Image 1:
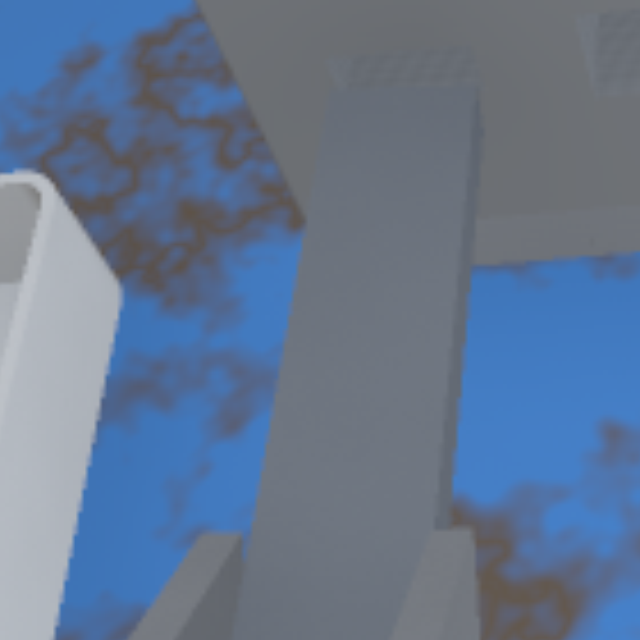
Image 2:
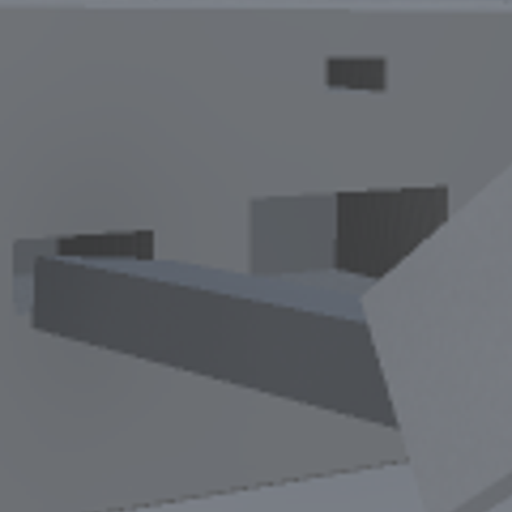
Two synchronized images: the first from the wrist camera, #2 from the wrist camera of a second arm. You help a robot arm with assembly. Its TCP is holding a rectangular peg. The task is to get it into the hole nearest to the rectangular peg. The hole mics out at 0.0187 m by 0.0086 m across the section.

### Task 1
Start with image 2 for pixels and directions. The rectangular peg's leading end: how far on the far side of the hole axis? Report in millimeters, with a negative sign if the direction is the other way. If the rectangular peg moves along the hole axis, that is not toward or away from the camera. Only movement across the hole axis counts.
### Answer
0.7
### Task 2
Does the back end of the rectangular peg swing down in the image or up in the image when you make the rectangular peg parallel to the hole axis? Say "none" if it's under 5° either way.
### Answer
none
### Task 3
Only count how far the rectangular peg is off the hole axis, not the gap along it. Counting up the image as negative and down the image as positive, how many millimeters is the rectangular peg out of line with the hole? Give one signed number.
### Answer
+1.8 mm
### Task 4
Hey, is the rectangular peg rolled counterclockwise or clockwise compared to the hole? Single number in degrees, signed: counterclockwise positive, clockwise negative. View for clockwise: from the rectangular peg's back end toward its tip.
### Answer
-6
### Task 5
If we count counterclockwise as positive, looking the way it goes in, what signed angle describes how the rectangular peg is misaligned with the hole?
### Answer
-6°
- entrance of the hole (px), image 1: [406, 75]
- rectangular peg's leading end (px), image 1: [407, 110]
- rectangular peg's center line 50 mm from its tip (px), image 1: [363, 444]
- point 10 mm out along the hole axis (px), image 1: [398, 134]
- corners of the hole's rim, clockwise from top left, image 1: [324, 58], [470, 44], [486, 91], [344, 105]
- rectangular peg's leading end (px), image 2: [104, 293]
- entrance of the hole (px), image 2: [85, 272]
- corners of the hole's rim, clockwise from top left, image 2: [11, 240], [154, 230], [154, 301], [14, 315]
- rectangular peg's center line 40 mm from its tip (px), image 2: [307, 339]
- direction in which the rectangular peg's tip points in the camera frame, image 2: [-0.59, -0.23, 0.78]
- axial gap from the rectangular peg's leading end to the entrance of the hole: 4.4 mm
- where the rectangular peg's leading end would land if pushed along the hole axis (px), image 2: [86, 288]
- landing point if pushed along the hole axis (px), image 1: [410, 85]
